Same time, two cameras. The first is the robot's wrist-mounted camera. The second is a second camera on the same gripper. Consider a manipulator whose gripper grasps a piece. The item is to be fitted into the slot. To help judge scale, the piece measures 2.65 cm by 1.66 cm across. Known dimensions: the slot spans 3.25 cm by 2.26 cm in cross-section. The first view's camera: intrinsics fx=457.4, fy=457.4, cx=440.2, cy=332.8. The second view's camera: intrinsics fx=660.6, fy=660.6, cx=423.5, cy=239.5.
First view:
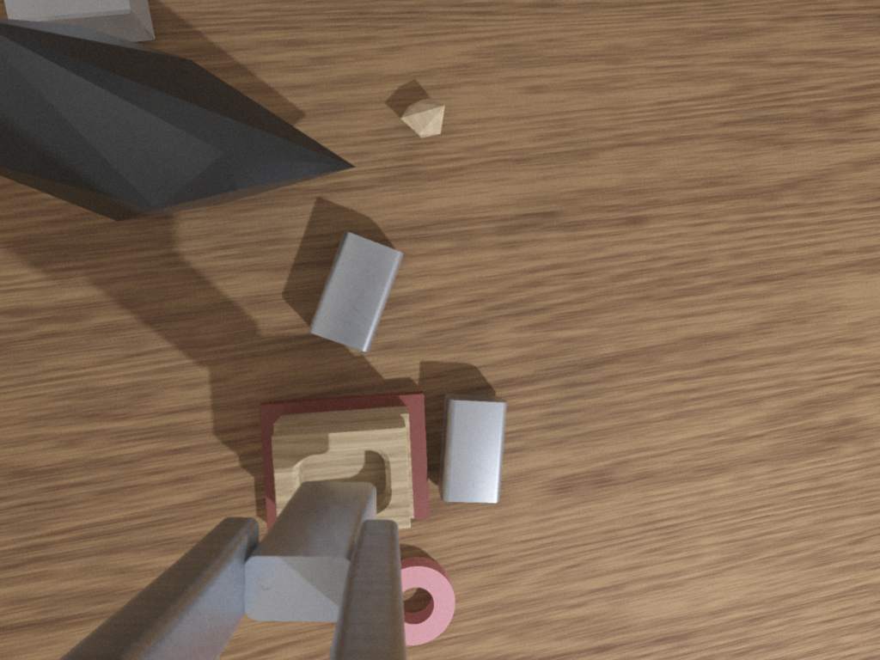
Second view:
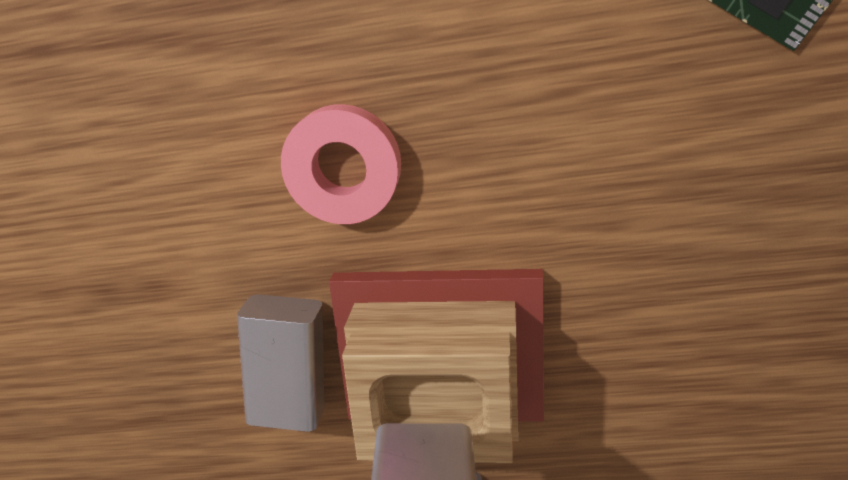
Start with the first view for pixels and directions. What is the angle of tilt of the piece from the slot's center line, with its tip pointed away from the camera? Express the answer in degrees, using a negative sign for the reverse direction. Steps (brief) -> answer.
Tip at (337, 505)
30 mm back along its center line: (314, 555)
If it were straight, that would be at (326, 550)
The difference has a component of 7.2 px away from the camera
At about 3.61 px/mm, that's 7.2 / 3.61 = 2.0 mm
Its back end leans asin(2.0 / 30) = 4° that way, so its tip points toward the camera
Answer: -4
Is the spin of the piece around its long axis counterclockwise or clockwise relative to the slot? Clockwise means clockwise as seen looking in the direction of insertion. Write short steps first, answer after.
Across its tip, its midline runs from (298, 504) to (376, 506)
Matched to the slot, that would run from (298, 507) to (376, 503)
So it's rolled about 4° clockwise
Answer: Clockwise
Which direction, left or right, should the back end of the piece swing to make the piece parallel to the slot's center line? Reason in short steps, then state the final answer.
Tip at (337, 505)
30 mm back along its center line: (314, 555)
If it were straight, that would be at (326, 550)
The difference has a component of 10.7 px left
At about 3.68 px/mm, that's 10.7 / 3.68 = 2.9 mm
Its back end leans asin(2.9 / 30) = 6° that way, so its tip points right
Answer: Right
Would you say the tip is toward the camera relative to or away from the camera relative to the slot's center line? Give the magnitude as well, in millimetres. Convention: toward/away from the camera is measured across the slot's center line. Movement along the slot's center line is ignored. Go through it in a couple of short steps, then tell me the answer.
The first view: tip at (337, 505), slot at (342, 483)
The second view: tip at (424, 447), slot at (429, 411)
Let g be the gap along the axis, d the offset away from the first view's camera, and s the offset to the right in the first view
s ≈ -0.1 mm
In the first view it looks 7.1 mm out along the axis: 0.35 g + 0.94 d = 7.1
In the second view it looks 10.1 mm out along the axis: 0.62 g - 0.78 d - 0.06 s = 10.1
Solving: g = 17.6 mm, d = 1.0 mm
Answer: 1.0 mm away
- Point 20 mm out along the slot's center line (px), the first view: (337, 505)
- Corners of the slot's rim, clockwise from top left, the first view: (296, 457), (384, 450), (387, 508), (300, 517)
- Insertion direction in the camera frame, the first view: [-0.13, -0.04, 0.99]
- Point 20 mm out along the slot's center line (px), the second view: (421, 456)
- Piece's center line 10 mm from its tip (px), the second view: (424, 472)
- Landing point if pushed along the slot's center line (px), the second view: (430, 408)
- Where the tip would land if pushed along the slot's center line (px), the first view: (341, 486)
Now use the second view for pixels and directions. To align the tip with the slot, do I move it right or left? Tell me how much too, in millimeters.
0.2 mm left
